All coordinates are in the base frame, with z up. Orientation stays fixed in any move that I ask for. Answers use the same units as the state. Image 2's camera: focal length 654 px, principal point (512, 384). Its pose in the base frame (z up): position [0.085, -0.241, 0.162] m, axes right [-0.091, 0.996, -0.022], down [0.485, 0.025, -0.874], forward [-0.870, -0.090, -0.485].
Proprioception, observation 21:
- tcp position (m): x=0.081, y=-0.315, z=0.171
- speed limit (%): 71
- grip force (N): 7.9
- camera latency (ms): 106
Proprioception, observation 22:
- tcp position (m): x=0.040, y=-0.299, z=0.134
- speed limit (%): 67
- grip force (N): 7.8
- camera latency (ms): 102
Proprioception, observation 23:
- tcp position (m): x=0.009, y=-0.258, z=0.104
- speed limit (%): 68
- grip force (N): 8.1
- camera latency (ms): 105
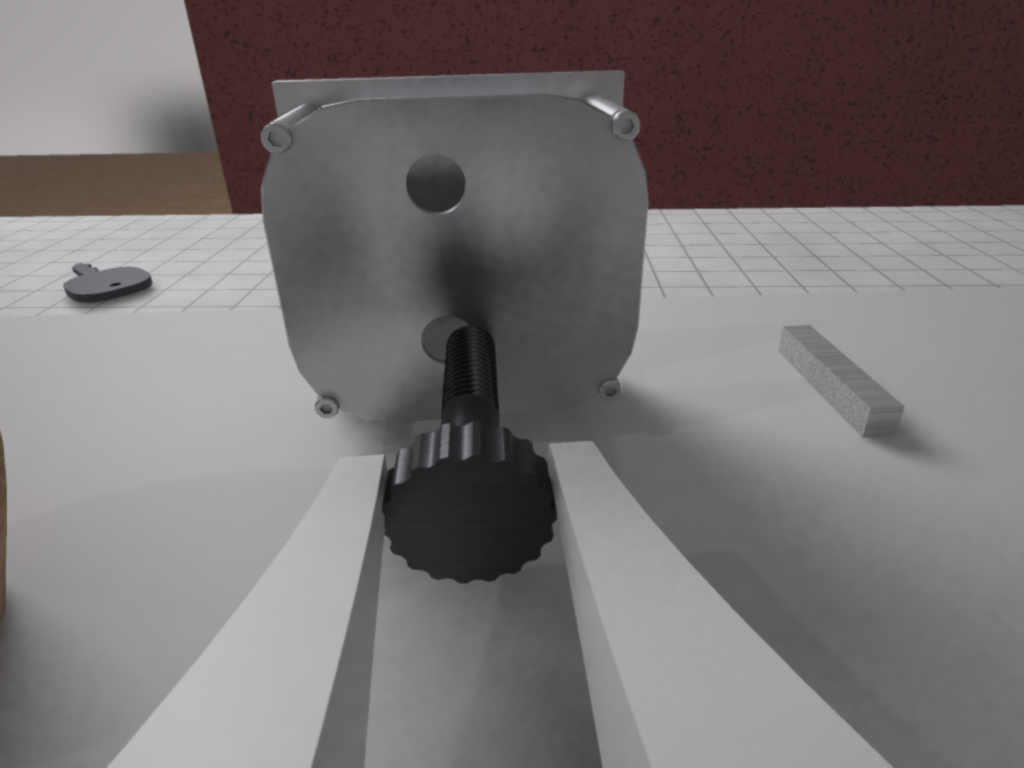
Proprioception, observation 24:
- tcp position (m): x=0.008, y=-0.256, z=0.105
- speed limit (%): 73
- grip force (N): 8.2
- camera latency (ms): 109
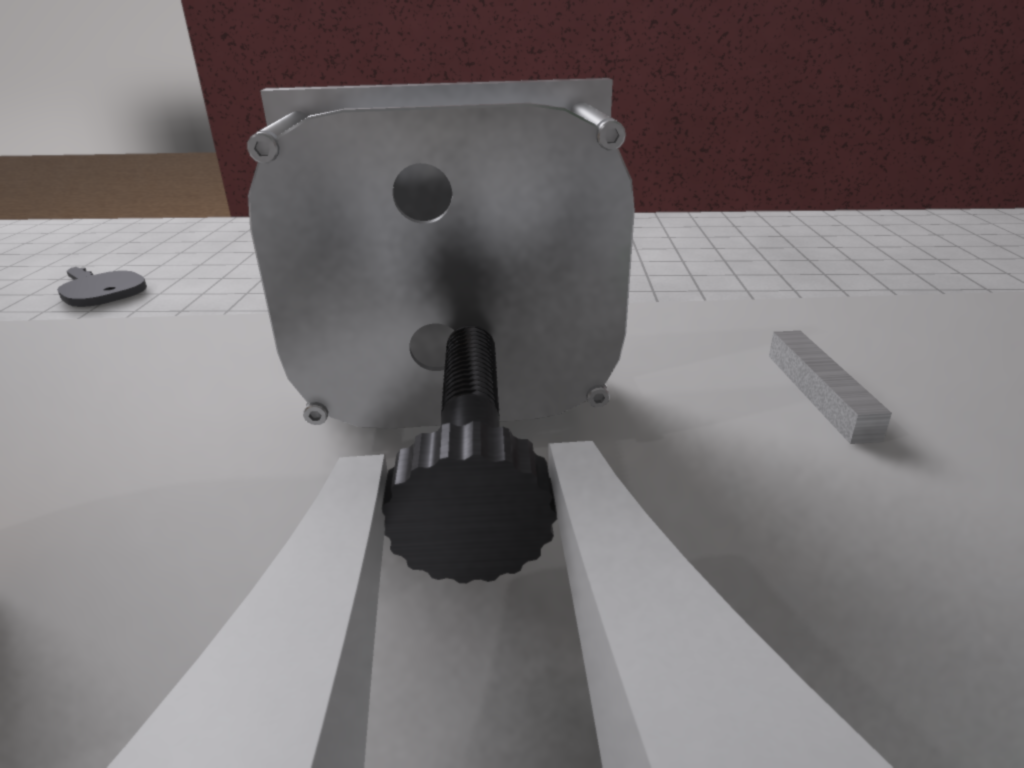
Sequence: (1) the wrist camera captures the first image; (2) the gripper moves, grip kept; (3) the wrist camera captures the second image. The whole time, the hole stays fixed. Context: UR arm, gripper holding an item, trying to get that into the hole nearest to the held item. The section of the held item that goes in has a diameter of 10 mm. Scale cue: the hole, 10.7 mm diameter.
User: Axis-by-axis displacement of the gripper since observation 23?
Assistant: x=-0.001, y=0.002, z=0.001
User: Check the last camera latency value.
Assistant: 109 ms
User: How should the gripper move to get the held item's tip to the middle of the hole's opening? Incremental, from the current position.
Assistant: x=-0.001, y=-0.007, z=-0.001
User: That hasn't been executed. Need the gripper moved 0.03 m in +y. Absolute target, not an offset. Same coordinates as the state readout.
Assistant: x=0.008, y=-0.226, z=0.105
